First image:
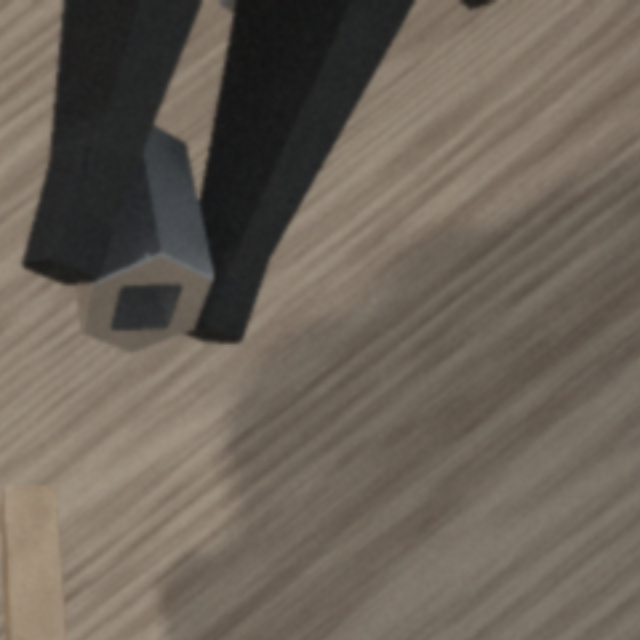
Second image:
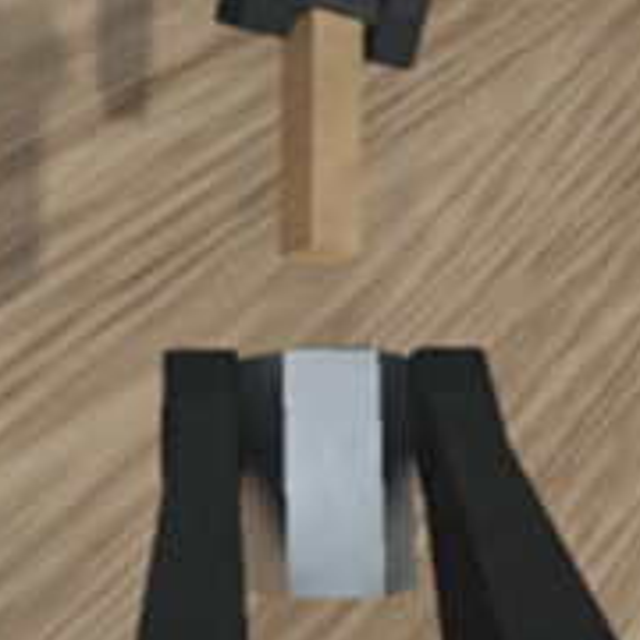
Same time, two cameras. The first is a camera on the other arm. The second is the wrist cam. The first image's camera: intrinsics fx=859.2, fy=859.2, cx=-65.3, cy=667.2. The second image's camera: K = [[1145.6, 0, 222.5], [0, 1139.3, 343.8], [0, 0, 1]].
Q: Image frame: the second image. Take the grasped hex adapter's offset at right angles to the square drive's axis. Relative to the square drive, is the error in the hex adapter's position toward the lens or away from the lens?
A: Toward the lens

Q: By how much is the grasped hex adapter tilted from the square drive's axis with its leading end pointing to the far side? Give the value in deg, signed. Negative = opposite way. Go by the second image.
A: -1
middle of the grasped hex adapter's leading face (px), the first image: (145, 308)
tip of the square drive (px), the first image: (27, 500)
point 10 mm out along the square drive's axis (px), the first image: (24, 453)
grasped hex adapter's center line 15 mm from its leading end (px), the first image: (133, 236)
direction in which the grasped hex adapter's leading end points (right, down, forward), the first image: [0.05, 0.94, -0.34]
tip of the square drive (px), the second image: (319, 256)
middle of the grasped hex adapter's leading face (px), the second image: (323, 355)
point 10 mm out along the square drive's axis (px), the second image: (319, 319)
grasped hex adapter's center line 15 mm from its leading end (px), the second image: (326, 475)
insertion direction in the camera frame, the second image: [0.02, -0.99, 0.13]
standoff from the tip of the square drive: 19 mm
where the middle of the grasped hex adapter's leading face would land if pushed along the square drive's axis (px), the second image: (324, 205)
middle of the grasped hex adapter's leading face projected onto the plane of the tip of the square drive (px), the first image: (157, 408)

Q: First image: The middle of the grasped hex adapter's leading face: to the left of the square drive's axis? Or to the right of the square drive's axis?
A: right

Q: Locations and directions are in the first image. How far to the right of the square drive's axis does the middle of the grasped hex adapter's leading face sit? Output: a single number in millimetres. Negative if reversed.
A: 22
